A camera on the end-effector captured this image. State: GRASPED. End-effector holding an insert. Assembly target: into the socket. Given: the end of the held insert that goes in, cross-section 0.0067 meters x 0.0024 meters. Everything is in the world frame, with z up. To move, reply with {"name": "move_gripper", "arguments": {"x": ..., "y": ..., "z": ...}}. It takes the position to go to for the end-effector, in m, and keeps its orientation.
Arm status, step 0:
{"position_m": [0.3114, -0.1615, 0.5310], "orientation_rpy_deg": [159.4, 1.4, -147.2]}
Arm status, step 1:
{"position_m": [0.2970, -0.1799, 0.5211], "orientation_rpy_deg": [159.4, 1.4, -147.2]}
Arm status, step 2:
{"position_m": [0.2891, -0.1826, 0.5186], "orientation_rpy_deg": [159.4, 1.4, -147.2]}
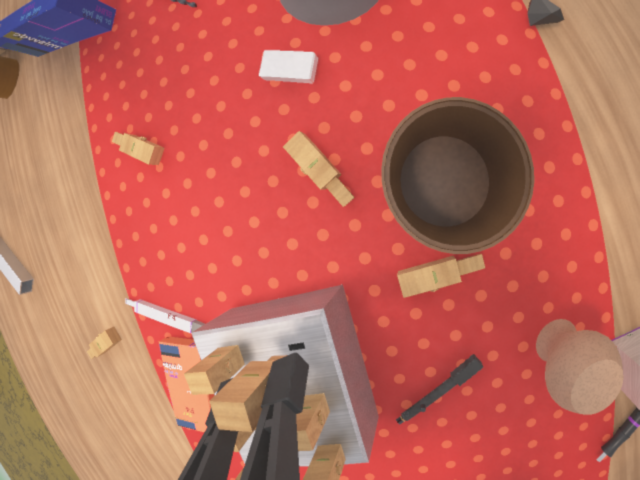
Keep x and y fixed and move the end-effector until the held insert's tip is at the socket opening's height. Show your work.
Now at [0.2891, -0.1826, 0.5186]
Move by [0.0000, 0.0000, -0.0165]
x: 0.2891 + 0.0000 = 0.2891
y: -0.1826 + 0.0000 = -0.1826
z: 0.5186 - 0.0165 = 0.5021
Answer: {"name": "move_gripper", "arguments": {"x": 0.2891, "y": -0.1826, "z": 0.5021}}
